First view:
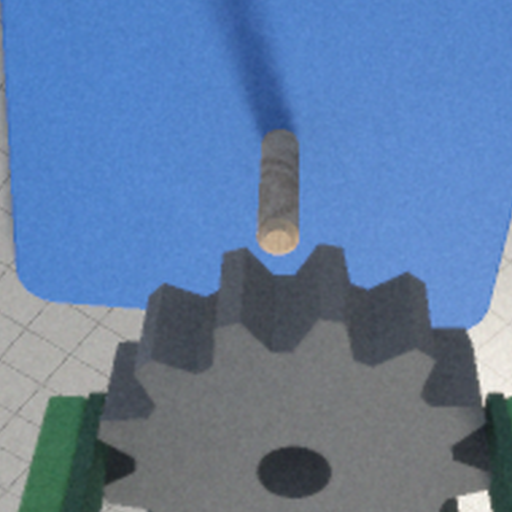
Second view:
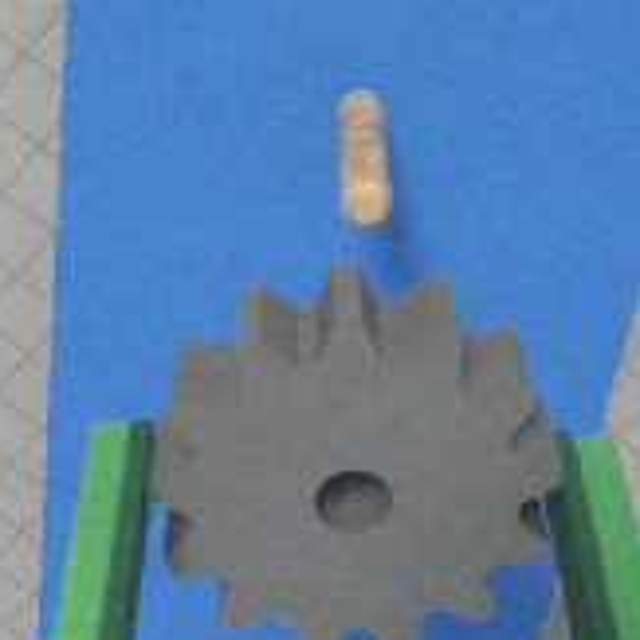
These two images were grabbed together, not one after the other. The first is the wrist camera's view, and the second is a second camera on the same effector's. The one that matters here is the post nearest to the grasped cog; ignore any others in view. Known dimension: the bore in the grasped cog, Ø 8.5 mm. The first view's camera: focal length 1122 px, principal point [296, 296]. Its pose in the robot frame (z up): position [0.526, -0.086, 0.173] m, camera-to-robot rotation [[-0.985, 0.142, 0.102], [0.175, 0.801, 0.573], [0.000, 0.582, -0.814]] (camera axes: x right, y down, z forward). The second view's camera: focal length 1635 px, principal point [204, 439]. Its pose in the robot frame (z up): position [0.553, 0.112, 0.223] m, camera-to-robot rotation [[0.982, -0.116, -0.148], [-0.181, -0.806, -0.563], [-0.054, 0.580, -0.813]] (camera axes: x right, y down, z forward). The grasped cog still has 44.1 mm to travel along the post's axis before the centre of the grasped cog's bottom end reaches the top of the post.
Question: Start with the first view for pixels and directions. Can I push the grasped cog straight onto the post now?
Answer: Not yet. Tilt the grasped cog's tail end 2° to the near side, pivoting on its leading end. Shift the grasped cog 2.7 mm left and 6.3 mm to the far side. Then slide it straight on.
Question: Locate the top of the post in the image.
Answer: [278, 241]
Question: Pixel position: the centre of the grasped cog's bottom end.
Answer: [295, 392]
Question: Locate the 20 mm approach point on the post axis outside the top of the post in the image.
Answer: [276, 316]
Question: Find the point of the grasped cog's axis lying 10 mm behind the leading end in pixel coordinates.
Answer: [294, 450]
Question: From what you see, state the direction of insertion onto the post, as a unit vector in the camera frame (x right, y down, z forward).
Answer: [0.00, -0.58, 0.81]
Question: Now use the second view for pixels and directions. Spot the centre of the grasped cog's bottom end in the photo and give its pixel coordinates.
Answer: [349, 434]
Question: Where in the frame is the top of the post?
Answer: [366, 209]
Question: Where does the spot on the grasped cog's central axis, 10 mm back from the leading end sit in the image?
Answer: [352, 484]
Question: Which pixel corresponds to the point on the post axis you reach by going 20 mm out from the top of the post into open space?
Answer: [370, 283]
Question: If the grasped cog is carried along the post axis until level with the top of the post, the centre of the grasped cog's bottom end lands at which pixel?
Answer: [343, 249]
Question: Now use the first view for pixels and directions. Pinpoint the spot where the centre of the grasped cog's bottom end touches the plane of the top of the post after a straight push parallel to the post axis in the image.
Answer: [295, 207]
